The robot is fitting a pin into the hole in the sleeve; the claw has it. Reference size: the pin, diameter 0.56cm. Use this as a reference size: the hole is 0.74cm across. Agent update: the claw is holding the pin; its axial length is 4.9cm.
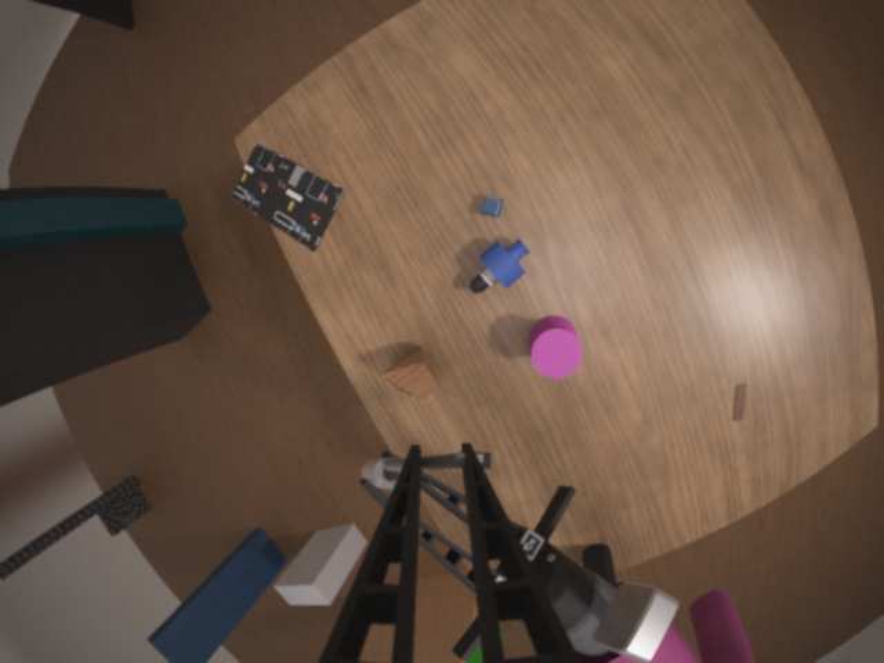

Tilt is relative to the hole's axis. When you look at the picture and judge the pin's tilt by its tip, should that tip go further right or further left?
The tip should go further right.
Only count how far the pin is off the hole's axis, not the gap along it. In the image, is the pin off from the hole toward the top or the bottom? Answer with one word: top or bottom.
top
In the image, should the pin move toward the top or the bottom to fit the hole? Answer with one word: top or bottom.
bottom
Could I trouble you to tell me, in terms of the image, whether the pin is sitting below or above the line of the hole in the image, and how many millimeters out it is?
Above, 3.8 mm
